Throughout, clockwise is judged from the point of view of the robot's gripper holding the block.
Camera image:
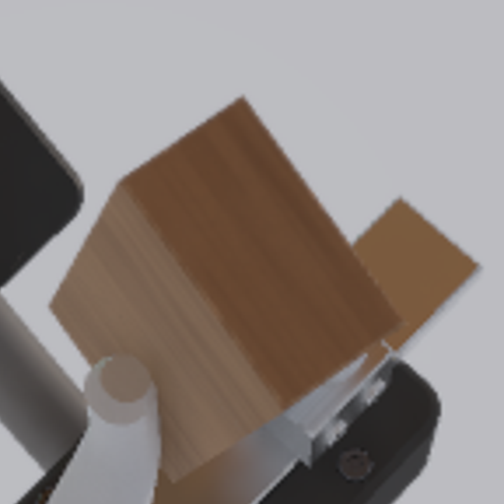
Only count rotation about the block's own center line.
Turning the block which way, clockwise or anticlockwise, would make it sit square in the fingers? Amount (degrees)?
Clockwise, 10°

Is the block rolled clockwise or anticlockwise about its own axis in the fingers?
Anticlockwise
